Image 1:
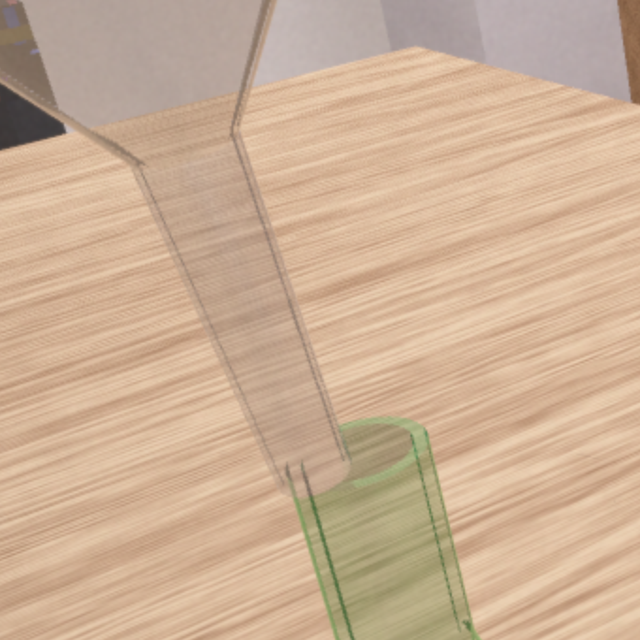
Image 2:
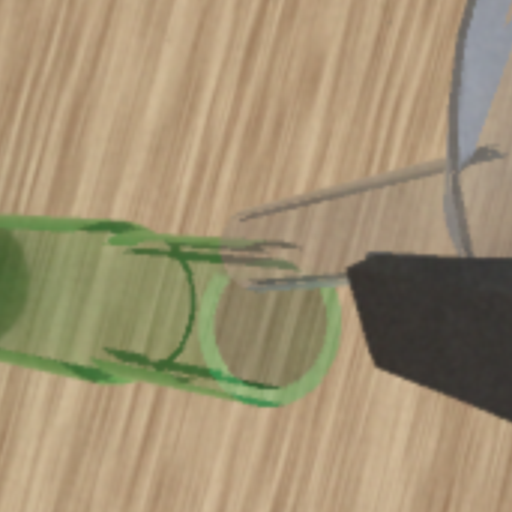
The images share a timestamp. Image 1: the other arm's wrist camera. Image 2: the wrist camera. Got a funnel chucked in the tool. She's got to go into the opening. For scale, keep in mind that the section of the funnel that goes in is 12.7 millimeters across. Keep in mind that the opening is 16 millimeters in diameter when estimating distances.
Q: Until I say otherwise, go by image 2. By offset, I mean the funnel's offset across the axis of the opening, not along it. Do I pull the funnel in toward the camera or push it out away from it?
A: Push it out away from the camera, 4.6 mm.
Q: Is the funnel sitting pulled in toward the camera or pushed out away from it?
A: Pulled in toward the camera, 4.6 mm.
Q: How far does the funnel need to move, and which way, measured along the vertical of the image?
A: 8.8 mm toward the bottom
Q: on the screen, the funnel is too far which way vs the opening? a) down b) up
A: b
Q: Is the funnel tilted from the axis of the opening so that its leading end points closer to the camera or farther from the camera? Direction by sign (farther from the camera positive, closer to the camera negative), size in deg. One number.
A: 3
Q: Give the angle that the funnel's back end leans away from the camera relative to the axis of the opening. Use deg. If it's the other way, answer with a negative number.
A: -3
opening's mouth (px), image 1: [357, 451]
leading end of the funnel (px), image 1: [314, 472]
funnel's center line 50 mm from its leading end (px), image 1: [176, 126]
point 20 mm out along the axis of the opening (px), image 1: [323, 324]
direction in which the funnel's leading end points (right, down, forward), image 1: [0.18, 0.84, 0.52]
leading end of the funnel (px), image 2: [258, 248]
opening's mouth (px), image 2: [271, 324]
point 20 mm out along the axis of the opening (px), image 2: [367, 337]
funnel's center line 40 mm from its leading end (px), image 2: [452, 217]
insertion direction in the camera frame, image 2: [-0.38, 0.00, 0.92]
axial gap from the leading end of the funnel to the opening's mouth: 2.7 mm
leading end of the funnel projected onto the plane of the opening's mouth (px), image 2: [246, 248]
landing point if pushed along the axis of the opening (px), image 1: [319, 490]
